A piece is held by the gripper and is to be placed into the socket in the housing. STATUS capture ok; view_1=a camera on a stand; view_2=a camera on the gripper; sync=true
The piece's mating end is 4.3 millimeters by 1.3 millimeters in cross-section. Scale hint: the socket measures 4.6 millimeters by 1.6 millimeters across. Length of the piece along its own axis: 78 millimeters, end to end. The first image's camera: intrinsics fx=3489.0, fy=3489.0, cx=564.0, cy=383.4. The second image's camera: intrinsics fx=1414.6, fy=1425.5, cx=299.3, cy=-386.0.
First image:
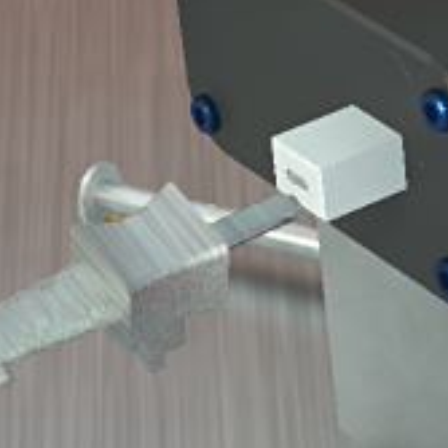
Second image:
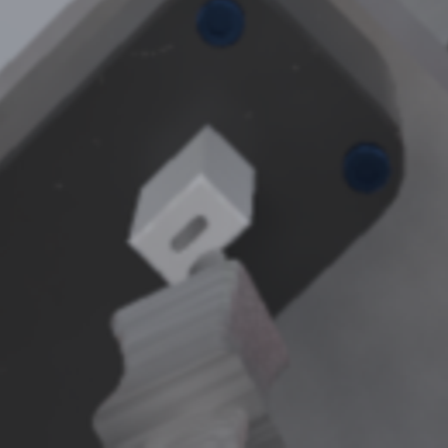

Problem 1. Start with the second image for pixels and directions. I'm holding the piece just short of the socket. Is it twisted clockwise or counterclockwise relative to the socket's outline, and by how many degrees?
Clockwise, 18 degrees.

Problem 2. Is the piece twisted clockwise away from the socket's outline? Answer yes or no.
Yes

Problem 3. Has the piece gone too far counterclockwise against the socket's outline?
No

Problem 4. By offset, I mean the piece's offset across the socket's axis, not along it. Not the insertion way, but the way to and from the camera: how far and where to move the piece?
2 mm closer to the camera

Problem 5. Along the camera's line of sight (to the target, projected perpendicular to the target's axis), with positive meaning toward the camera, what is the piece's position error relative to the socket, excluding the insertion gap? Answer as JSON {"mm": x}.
{"mm": -2}

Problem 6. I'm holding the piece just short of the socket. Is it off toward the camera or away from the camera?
It's off away from the camera.

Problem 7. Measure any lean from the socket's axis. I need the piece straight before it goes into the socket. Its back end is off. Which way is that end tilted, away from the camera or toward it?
Away from the camera.

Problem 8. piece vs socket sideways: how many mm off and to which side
2 mm, right

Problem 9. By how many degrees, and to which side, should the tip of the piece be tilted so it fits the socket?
2° to the right

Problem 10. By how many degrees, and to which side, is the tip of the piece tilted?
2° to the left
